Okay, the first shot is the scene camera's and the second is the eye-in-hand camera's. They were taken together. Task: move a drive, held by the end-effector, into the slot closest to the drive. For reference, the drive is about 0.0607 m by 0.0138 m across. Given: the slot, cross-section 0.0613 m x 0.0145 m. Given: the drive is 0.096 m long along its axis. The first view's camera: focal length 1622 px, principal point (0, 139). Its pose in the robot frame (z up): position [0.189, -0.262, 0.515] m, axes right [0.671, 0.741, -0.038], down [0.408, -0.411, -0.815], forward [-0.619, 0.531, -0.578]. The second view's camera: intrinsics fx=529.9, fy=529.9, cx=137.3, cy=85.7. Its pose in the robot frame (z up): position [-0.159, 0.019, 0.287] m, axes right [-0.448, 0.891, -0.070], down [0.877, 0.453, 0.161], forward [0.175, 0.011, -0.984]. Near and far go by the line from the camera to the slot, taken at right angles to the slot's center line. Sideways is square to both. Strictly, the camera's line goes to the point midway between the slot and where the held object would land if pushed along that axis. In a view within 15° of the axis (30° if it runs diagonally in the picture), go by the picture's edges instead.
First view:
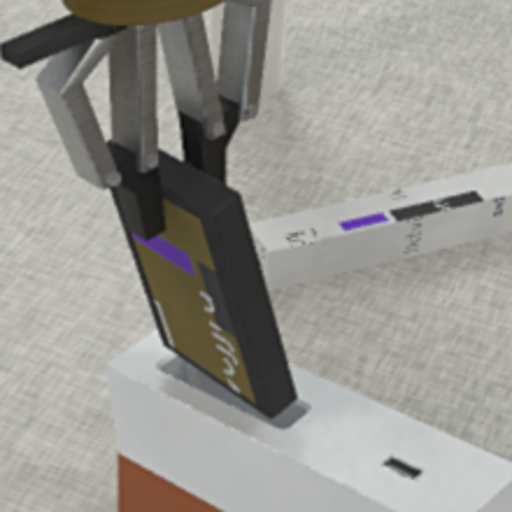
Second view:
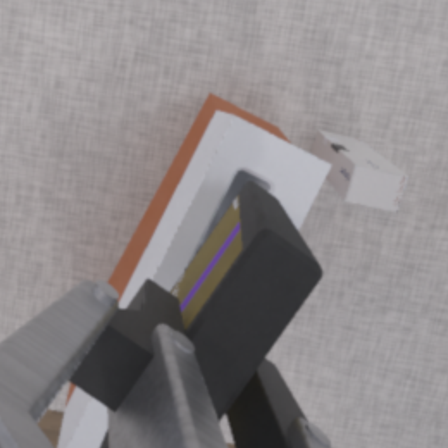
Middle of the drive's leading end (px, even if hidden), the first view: (228, 371)
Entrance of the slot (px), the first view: (231, 386)
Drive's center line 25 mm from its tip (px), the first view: (213, 322)
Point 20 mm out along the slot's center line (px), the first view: (225, 341)
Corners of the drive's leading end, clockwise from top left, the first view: (165, 345), (187, 327), (295, 399), (272, 419)
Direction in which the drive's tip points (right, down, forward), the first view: [0.30, 0.77, 0.57]
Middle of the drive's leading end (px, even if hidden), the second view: (217, 257)
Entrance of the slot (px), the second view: (220, 248)
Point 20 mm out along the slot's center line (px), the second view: (230, 266)
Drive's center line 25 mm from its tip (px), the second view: (215, 276)
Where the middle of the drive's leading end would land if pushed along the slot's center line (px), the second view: (213, 250)
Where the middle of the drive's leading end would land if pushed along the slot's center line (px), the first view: (230, 390)
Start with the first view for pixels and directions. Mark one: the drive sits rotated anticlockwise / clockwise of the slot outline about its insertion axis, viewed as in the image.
clockwise
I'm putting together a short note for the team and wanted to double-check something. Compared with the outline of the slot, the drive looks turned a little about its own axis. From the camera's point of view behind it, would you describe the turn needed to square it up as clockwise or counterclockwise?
Counterclockwise
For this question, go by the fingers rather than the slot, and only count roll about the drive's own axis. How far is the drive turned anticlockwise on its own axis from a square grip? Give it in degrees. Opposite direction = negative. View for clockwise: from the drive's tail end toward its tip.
0
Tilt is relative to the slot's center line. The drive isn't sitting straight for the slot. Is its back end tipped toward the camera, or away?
Toward
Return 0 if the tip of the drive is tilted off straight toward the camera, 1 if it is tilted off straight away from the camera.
1
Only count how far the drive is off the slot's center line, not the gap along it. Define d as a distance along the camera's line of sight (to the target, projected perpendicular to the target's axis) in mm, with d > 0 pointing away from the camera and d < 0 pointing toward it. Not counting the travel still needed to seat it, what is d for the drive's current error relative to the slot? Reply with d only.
-2.5
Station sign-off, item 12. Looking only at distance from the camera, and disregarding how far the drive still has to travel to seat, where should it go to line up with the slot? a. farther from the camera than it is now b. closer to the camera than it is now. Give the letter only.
a
